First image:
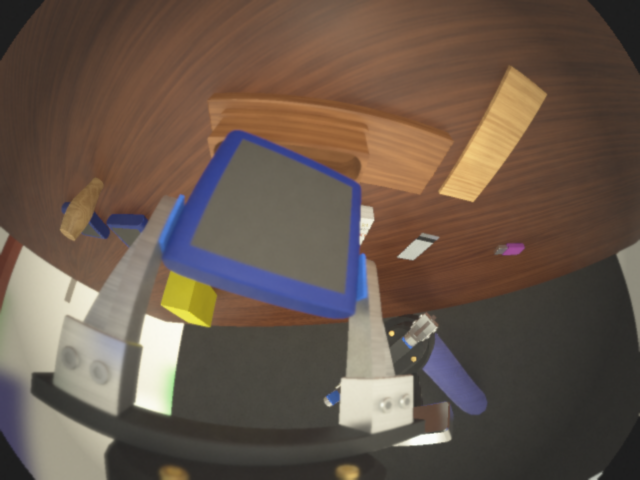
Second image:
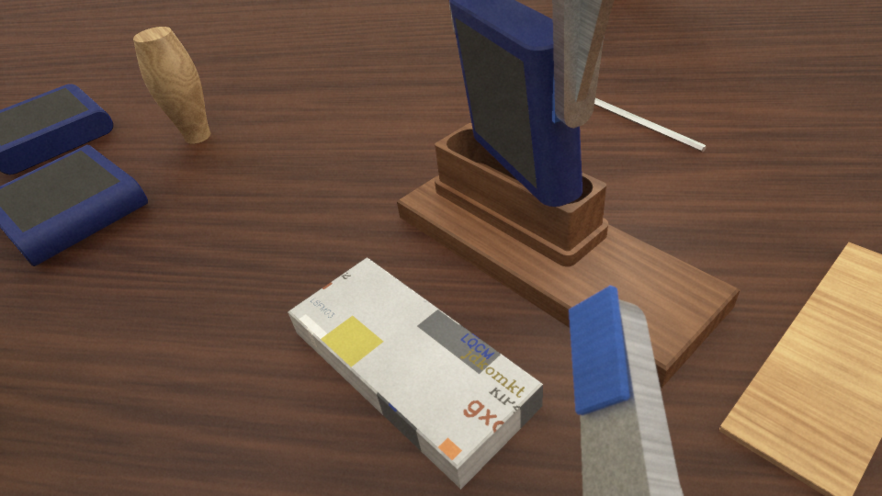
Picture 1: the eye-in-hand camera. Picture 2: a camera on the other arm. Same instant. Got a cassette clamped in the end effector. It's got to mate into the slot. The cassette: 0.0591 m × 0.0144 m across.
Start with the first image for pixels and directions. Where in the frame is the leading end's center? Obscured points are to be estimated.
(295, 166)
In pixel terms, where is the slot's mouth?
(285, 161)
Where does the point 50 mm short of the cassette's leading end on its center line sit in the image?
(263, 288)
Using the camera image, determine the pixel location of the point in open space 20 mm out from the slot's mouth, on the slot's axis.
(277, 196)
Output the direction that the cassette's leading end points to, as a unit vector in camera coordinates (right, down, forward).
[0.13, -0.87, 0.48]
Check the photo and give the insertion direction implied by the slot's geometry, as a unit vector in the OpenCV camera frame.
[0.05, -0.85, 0.52]
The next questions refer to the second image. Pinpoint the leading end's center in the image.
(523, 161)
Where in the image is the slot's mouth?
(514, 162)
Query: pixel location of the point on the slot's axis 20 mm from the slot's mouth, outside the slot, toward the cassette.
(513, 113)
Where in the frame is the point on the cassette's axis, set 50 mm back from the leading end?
(506, 20)
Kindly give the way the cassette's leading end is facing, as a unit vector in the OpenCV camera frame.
[0.19, 0.73, 0.65]
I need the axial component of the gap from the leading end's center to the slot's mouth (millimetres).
2.3 mm
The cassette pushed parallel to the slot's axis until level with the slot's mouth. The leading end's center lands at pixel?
(523, 167)
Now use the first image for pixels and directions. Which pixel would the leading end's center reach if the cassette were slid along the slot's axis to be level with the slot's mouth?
(295, 162)
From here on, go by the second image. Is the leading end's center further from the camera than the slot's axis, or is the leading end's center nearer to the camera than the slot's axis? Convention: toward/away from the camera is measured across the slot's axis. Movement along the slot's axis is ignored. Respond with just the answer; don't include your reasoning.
Nearer
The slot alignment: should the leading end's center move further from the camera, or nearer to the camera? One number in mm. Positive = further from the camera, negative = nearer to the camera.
2.9
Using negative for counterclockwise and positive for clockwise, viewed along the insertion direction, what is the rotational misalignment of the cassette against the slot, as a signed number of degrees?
+19°
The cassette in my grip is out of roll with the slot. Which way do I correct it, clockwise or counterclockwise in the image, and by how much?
Counterclockwise, by 19°.
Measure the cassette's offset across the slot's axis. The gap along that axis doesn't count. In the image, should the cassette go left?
Yes
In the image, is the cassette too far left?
No
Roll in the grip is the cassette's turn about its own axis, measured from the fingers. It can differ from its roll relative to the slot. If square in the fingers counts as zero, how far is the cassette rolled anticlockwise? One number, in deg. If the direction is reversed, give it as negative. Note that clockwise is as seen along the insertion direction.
0
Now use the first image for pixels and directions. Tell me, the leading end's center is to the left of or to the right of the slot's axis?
Right
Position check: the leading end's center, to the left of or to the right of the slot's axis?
Right
